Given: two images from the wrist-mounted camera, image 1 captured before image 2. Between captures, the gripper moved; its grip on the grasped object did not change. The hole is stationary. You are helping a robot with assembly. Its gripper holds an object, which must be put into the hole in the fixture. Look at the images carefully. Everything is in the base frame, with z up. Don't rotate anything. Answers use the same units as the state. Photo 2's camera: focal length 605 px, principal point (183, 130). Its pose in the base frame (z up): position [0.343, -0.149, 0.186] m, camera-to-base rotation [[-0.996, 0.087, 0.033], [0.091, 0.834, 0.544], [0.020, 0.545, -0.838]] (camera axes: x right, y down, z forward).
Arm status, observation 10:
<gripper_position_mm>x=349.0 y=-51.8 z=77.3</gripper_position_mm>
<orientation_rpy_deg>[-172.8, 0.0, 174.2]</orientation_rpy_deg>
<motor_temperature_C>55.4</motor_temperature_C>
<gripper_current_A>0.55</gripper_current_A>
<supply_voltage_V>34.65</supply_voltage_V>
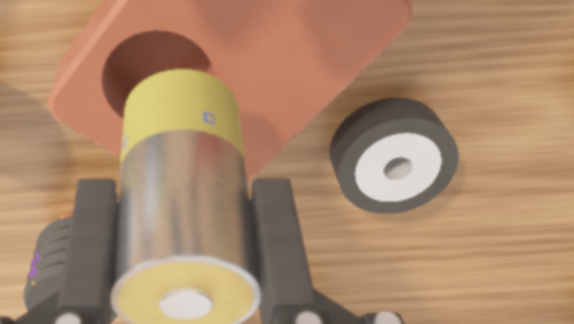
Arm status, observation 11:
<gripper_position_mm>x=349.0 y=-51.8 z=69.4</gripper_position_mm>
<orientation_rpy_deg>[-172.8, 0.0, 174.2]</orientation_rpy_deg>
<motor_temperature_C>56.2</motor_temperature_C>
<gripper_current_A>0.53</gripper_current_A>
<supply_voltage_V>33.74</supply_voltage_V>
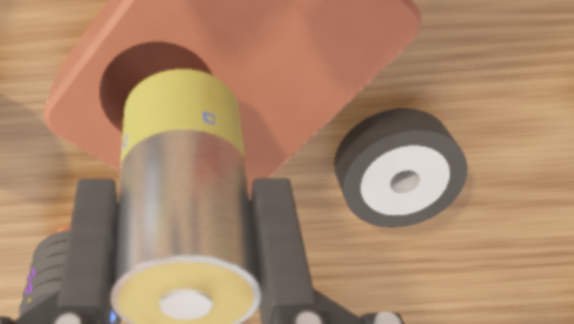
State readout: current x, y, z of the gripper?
x=349.0 y=-51.8 z=69.4

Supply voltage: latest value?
33.74 V

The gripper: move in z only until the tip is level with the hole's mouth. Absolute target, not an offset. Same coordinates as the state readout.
x=349.0 y=-51.8 z=58.9

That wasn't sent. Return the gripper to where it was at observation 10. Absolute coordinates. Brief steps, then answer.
Now at x=349.0 y=-51.8 z=69.4
Move by x=0.0 y=0.0 z=7.9
x: 349.0 + 0.0 = 349.0
y: -51.8 + 0.0 = -51.8
z: 69.4 + 7.9 = 77.3
Answer: x=349.0 y=-51.8 z=77.3
